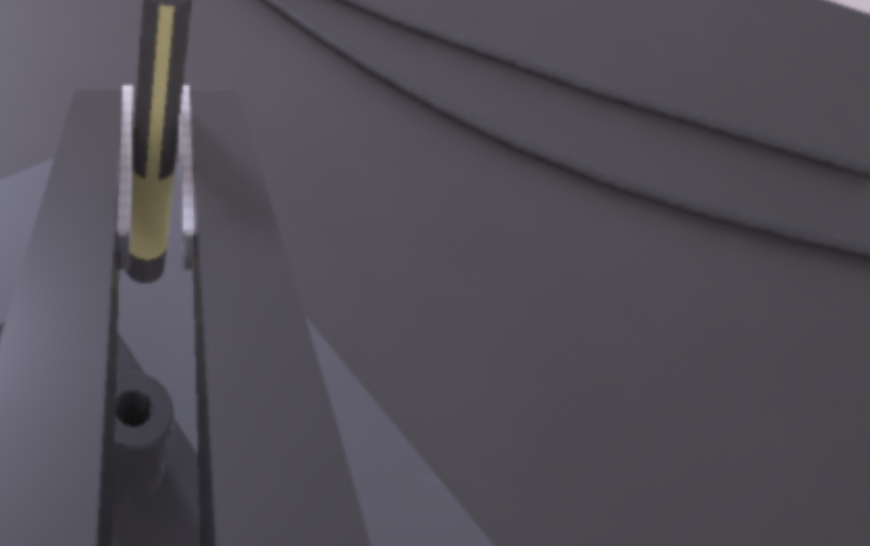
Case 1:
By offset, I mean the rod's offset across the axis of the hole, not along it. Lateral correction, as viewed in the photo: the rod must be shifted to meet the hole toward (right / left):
Right
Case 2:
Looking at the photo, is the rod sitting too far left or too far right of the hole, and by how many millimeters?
Too far left, 1.0 mm
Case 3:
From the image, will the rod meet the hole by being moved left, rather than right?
No
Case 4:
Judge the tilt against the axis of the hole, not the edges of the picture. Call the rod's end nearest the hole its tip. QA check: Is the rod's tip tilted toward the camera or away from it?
The tip is tilted 2° toward the camera.
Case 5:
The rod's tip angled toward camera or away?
toward
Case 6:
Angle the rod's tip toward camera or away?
away
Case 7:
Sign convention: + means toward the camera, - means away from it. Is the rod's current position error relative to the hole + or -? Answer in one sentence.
The error is +.
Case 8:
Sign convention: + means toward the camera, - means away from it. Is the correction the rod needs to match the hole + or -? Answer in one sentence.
The correction is -.
